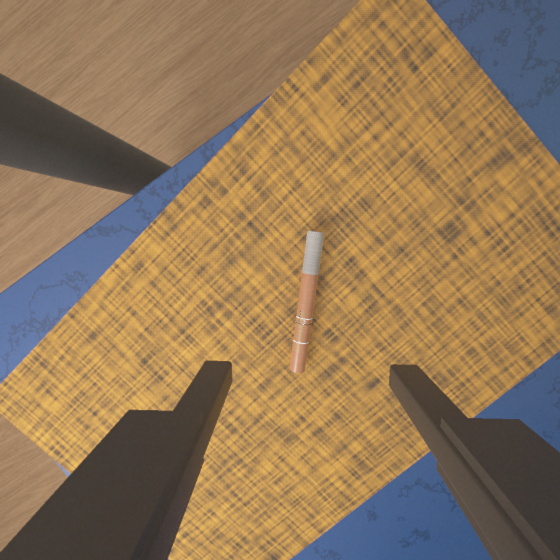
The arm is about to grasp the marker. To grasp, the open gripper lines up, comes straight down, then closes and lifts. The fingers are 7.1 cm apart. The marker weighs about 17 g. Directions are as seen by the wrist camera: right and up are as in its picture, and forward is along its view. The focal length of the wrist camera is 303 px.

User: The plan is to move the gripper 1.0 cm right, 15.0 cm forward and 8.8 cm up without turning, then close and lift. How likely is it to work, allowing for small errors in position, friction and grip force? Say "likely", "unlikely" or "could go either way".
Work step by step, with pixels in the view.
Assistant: Open fingertips: (267, 232) and (341, 233)
Their height above the table: 0.7 cm
Way in: clear.
The fingers overlap it by 0.9 cm from their tips.
Width at the pads: 1.5 cm
Once gripped, the pads press on it head-on.
Weight: about 17 g
Center of mass: (306, 302), 6.8 cm horizontally from the middle of where it's gripped
The pads can hold that.
Answer: likely

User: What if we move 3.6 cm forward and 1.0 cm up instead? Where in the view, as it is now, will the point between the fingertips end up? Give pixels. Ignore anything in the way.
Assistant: (303, 336)

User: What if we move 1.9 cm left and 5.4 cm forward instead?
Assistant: (271, 346)

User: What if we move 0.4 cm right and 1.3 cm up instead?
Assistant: (317, 345)

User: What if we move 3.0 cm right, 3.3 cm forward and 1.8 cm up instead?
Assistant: (357, 323)

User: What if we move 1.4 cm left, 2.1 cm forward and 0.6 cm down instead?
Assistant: (280, 372)

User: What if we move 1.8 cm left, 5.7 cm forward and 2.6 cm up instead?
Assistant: (272, 304)

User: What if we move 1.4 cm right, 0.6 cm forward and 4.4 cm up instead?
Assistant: (338, 277)

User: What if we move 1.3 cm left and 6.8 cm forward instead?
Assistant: (280, 342)
